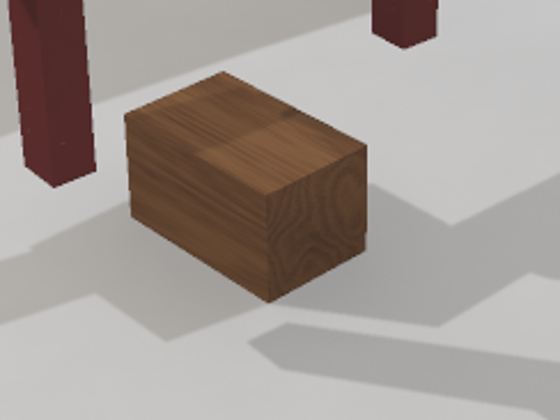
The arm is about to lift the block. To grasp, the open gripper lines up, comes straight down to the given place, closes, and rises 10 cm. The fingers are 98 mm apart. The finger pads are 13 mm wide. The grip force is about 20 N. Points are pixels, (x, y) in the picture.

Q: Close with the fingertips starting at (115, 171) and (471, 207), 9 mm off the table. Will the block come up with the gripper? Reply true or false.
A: false
